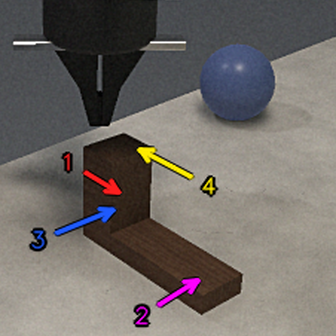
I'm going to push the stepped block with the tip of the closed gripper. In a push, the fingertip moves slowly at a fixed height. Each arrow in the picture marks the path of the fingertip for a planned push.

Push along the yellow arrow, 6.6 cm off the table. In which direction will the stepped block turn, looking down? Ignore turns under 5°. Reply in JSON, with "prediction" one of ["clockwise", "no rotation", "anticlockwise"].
{"prediction": "anticlockwise"}
